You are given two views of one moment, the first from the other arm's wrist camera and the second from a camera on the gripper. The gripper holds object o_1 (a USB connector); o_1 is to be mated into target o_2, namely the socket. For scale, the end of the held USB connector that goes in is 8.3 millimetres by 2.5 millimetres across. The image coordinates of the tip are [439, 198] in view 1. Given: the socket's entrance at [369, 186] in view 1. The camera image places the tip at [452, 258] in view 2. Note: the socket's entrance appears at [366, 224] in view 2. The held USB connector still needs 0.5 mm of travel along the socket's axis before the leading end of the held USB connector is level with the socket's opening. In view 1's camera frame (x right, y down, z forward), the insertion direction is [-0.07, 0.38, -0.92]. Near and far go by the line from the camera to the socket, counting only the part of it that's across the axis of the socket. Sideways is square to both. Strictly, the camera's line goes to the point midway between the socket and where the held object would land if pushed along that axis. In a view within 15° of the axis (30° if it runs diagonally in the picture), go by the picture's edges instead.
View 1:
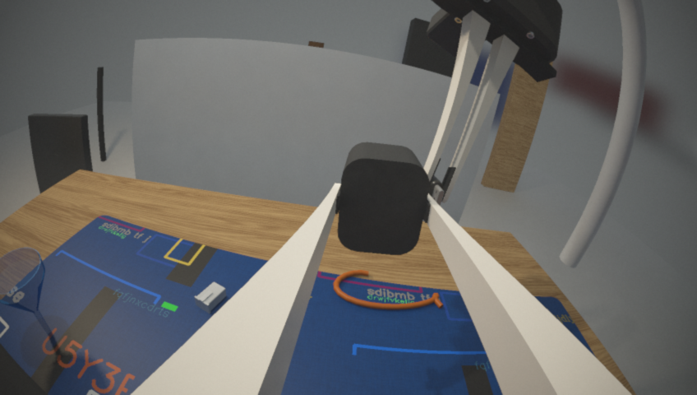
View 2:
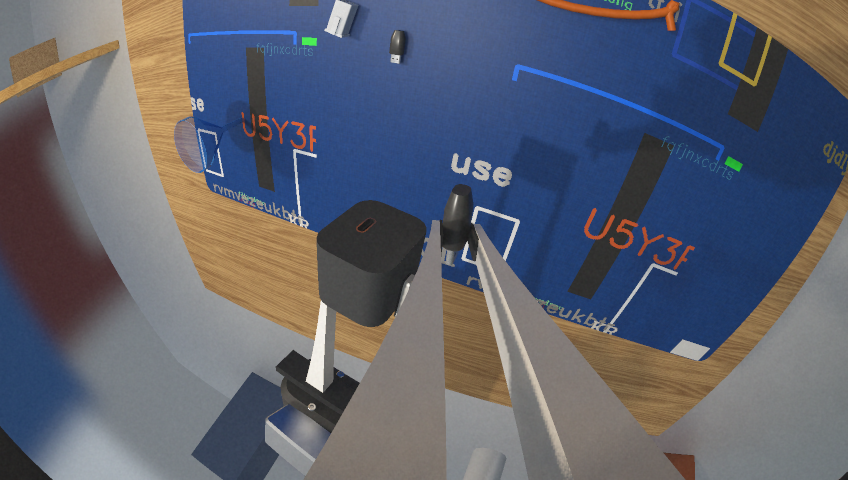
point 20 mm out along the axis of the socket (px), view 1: [369, 173]
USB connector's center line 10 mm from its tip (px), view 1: [433, 190]
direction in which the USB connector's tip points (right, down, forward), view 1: [0.04, 0.40, -0.92]
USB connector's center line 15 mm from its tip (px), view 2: [457, 220]
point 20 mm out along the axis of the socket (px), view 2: [371, 175]
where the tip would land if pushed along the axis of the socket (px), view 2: [451, 259]
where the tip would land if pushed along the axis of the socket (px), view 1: [440, 199]

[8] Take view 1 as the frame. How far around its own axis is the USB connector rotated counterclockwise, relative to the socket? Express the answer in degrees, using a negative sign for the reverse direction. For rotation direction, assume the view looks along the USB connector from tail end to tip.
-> 4.7

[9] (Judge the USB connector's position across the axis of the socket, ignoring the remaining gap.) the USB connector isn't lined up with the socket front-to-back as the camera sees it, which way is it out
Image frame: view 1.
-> back, away from the camera

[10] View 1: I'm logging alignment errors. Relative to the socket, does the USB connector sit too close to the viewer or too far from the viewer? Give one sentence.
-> It sits too far from the viewer.

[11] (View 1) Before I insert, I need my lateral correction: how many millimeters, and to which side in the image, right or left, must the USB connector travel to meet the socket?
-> 28.4 mm, left

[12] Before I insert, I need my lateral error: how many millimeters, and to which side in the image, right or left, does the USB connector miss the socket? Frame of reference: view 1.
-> 28.4 mm, right

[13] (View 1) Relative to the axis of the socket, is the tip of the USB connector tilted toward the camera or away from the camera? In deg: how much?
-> 3.4° away

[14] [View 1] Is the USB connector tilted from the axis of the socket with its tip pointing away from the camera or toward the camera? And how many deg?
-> 3.4° away

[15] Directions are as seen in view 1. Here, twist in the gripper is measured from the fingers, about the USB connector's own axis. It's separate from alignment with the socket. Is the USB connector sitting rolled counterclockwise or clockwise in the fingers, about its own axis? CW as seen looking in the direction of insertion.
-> clockwise

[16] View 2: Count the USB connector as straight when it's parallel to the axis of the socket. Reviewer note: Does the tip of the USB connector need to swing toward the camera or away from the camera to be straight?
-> The tip needs to swing 1.9° away from the camera.
